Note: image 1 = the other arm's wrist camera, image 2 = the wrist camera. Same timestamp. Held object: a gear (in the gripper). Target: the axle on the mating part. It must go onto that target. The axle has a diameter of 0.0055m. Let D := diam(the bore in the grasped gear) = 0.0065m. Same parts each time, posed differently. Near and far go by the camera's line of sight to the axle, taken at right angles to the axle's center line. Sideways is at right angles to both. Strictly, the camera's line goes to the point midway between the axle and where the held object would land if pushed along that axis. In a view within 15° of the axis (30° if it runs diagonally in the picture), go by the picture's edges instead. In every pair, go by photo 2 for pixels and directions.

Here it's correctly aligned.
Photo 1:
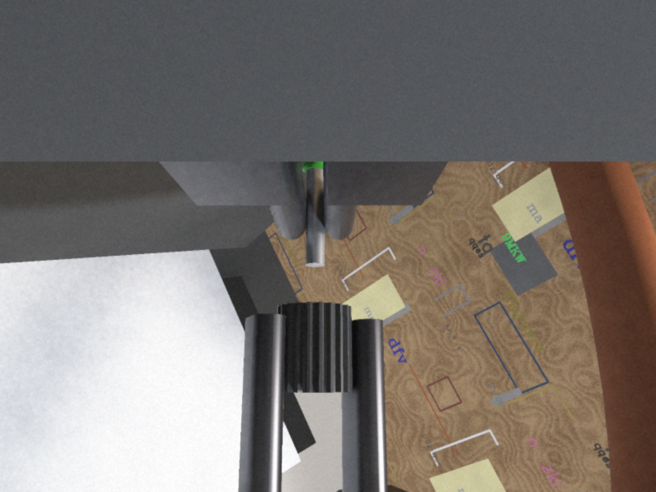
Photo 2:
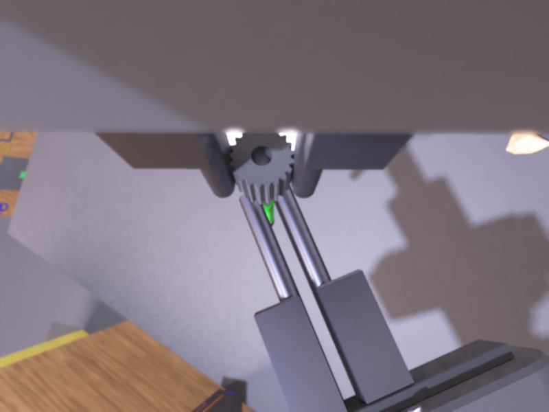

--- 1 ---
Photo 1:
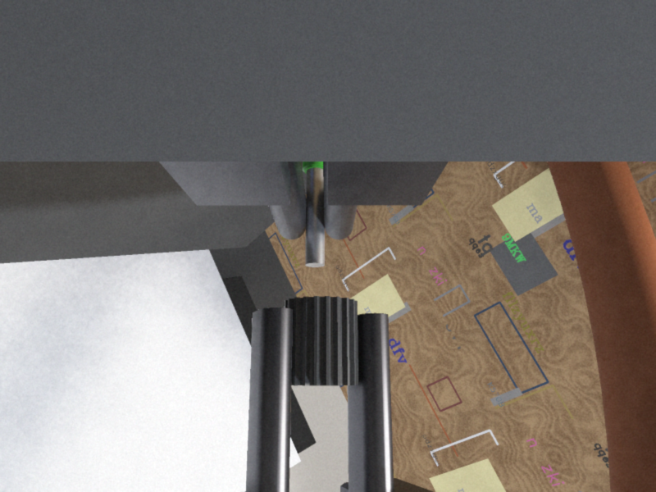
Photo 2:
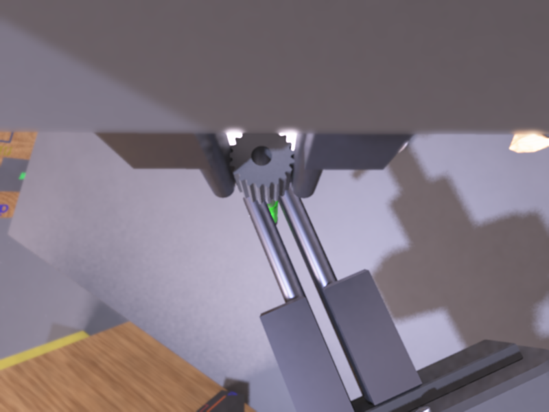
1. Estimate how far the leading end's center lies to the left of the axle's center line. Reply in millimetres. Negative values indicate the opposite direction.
2
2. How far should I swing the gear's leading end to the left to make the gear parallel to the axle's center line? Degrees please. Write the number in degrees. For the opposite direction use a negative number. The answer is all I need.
0
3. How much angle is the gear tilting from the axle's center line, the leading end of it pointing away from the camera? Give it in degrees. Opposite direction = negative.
0
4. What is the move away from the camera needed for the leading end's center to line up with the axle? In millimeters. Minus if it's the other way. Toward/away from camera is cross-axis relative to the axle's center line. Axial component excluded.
0

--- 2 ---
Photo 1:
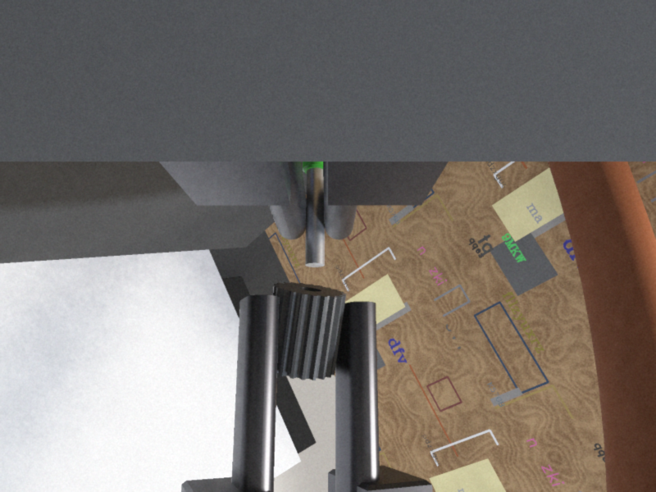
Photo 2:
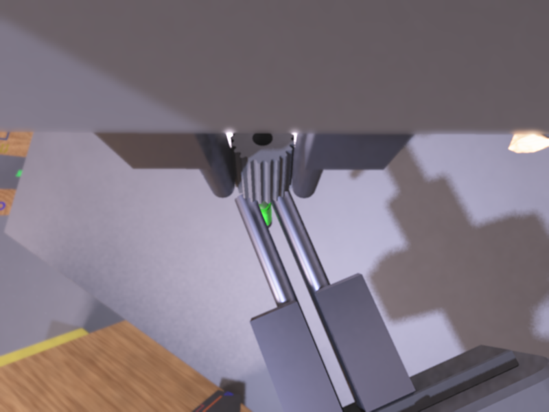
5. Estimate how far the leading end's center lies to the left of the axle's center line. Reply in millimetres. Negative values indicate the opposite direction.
-1
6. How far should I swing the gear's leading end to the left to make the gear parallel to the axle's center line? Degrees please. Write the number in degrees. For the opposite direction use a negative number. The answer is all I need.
-3
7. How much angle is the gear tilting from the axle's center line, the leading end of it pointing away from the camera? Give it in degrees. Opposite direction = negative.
-20
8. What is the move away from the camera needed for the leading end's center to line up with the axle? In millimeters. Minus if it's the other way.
0

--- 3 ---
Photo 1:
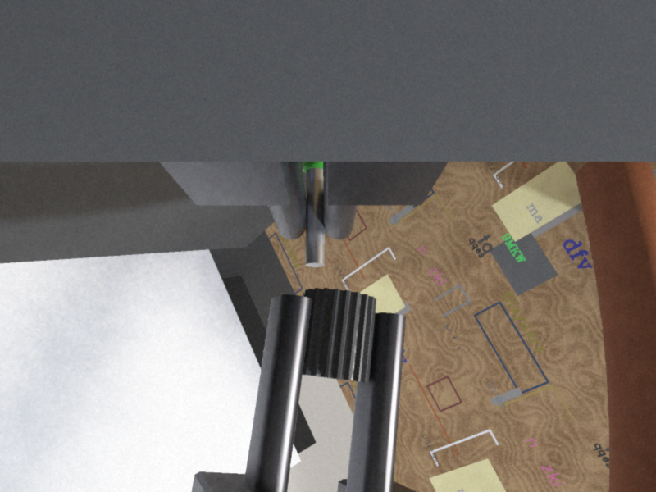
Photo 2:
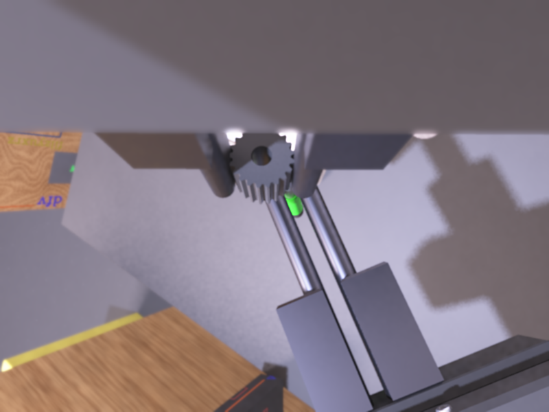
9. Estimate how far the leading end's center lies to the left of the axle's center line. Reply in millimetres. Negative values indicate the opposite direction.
7
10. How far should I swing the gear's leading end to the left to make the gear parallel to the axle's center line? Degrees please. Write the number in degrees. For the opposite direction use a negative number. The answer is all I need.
-7

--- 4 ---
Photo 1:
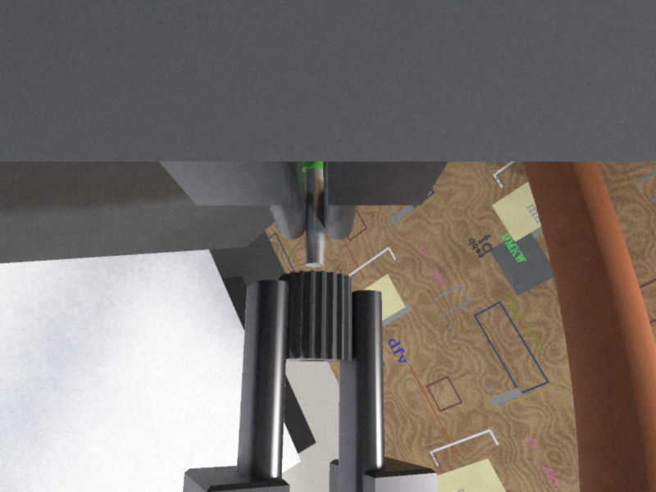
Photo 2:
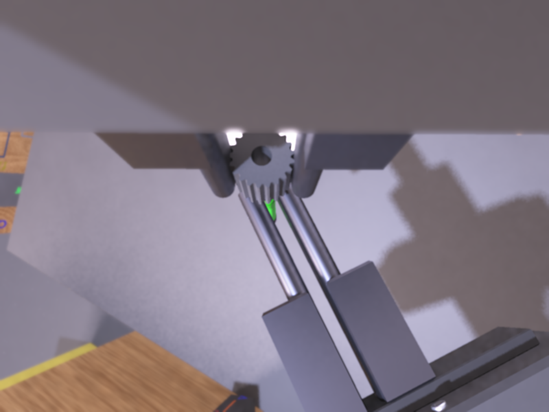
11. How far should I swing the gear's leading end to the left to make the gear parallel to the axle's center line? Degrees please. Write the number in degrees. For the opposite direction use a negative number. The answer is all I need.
-1
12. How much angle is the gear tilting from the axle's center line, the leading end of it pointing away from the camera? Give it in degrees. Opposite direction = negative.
0
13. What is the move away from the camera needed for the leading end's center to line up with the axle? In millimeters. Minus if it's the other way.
0
